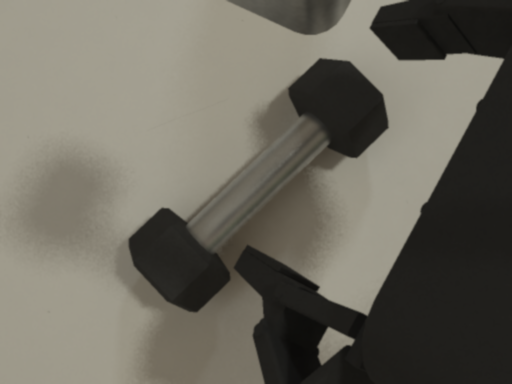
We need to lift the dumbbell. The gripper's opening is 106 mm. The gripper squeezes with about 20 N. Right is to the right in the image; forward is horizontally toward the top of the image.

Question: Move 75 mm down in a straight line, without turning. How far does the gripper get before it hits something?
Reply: About 49 mm
